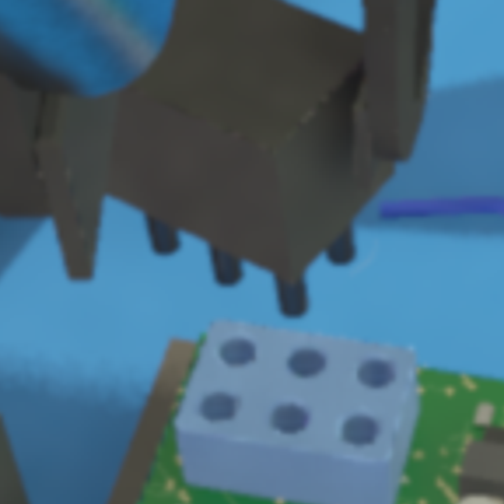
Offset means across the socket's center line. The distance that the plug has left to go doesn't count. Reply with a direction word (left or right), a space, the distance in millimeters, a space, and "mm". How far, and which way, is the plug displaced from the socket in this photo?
left 5 mm

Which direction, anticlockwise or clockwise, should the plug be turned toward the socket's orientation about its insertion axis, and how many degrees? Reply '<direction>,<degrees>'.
anticlockwise,22

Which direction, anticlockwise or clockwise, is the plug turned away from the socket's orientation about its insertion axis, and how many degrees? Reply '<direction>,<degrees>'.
clockwise,22

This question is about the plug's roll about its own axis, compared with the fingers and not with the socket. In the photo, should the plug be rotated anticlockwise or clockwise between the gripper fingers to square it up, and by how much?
It should be rotated 22° anticlockwise between the fingers.

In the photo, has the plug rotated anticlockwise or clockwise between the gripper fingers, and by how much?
It has rotated 22° clockwise between the fingers.

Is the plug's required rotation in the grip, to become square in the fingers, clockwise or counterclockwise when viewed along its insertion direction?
Counterclockwise

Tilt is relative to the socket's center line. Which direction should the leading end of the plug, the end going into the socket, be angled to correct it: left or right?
left

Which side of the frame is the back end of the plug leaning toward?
Left

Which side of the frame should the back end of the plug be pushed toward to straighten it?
Right
